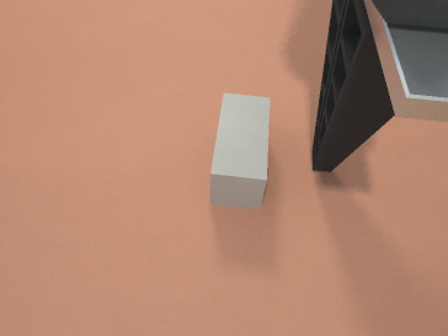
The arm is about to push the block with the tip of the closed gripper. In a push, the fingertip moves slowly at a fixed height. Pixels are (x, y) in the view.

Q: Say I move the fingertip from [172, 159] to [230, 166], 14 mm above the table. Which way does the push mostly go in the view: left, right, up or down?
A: right

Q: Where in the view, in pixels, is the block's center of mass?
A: [241, 148]

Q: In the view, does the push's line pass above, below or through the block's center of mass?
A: Below it

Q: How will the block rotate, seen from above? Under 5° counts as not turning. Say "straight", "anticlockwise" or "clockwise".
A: anticlockwise
